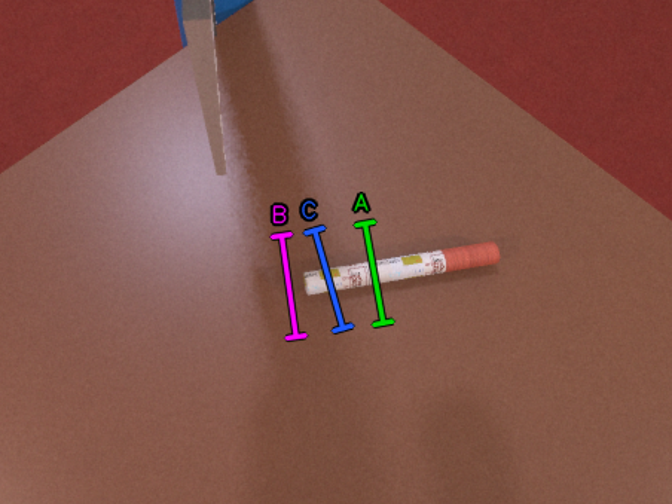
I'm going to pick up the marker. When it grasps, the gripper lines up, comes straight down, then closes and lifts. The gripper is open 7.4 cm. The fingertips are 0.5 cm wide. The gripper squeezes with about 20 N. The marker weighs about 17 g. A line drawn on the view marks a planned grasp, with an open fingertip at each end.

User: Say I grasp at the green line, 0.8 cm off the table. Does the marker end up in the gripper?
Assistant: Yes
